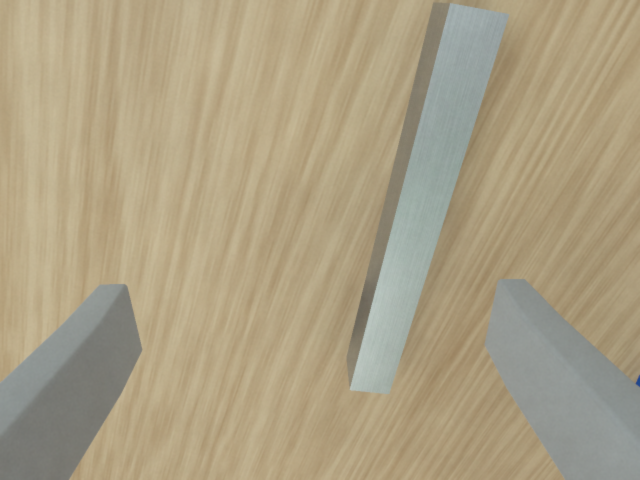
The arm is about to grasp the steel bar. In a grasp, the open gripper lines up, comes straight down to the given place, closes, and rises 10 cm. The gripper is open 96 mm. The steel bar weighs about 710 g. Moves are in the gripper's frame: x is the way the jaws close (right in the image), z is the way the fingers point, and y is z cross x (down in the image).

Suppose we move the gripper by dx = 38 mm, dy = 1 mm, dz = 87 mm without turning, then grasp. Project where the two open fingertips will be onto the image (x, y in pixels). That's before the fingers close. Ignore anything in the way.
[289, 197] and [507, 194]

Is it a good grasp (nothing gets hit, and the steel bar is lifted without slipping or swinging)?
Yes.

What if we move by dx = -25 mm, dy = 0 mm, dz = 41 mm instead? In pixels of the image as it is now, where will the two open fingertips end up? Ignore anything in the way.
[102, 247] and [380, 244]

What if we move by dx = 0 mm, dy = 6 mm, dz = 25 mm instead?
[164, 286] and [461, 282]

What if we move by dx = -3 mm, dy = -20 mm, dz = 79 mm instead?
[184, 156] and [423, 153]

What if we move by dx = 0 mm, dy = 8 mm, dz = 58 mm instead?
[189, 243] and [435, 240]
